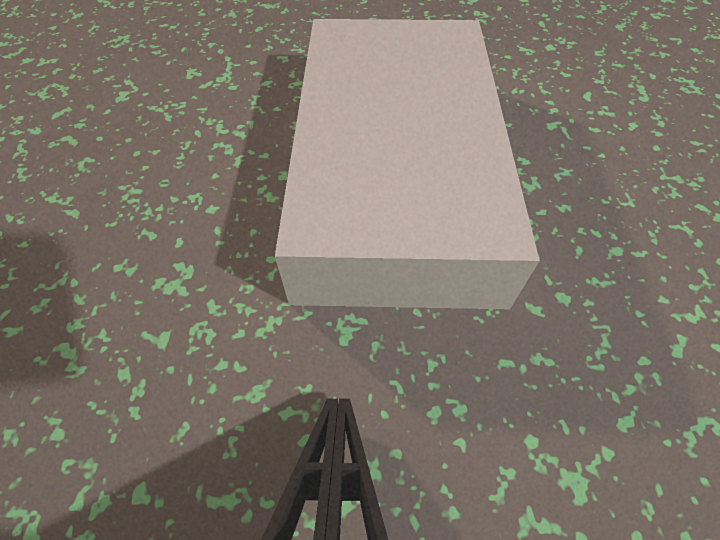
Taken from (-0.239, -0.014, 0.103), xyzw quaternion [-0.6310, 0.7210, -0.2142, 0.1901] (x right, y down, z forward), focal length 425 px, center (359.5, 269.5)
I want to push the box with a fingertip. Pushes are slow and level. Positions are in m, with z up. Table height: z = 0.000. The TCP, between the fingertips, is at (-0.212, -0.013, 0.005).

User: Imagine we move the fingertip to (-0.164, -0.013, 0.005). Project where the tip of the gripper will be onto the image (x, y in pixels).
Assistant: (322, 240)

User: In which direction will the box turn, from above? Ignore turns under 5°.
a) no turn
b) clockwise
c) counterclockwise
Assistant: b
